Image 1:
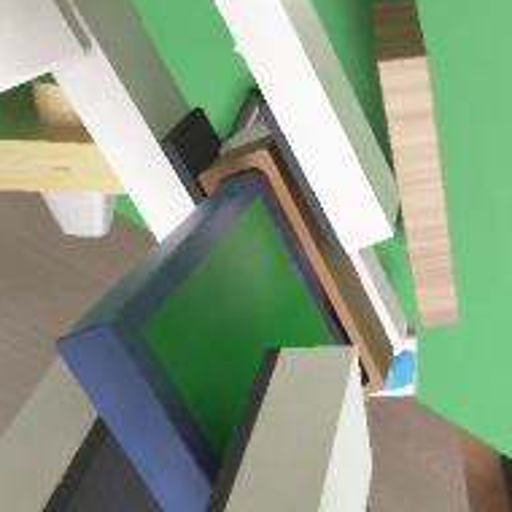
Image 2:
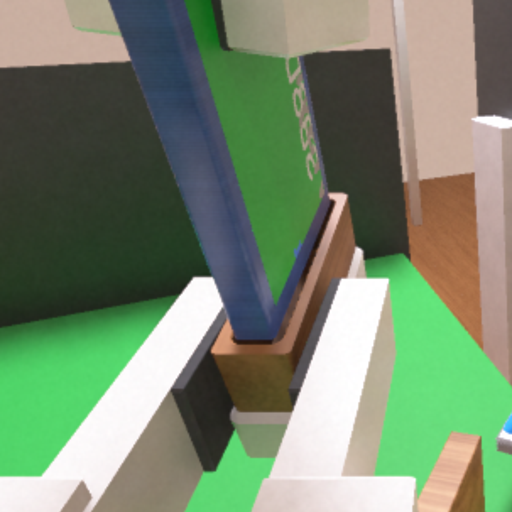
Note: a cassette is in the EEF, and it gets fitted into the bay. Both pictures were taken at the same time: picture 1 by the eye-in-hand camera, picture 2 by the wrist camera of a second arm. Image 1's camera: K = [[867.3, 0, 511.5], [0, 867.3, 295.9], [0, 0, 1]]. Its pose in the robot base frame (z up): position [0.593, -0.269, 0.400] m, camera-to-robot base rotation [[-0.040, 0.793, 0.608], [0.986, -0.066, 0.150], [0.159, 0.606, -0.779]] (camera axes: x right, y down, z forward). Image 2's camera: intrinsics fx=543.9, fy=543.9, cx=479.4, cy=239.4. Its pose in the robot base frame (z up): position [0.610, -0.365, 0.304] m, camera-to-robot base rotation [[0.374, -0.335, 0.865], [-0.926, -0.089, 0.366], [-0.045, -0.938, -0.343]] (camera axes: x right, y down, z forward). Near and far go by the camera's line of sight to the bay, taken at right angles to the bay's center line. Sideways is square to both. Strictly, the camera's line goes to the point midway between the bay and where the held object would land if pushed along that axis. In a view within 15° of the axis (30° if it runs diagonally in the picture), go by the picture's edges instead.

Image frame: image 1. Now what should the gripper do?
It's lined up and straight, so guide it straight in.

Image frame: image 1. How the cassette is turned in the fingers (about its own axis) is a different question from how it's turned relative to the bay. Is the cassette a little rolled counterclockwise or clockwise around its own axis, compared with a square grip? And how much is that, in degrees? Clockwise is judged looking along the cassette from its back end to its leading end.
counterclockwise, 20 degrees
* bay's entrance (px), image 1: (296, 287)
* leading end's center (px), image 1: (295, 285)
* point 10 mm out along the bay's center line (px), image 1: (285, 308)
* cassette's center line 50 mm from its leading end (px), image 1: (218, 424)
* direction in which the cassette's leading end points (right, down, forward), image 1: [-0.01, -0.40, 0.92]
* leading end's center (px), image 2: (290, 260)
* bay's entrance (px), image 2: (291, 259)
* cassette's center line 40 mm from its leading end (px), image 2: (242, 76)
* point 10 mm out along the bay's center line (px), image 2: (281, 220)
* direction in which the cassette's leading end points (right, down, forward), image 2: [0.00, 0.80, 0.59]
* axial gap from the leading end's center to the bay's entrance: 0.2 mm
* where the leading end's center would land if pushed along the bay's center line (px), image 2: (290, 261)
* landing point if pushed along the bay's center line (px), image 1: (295, 284)
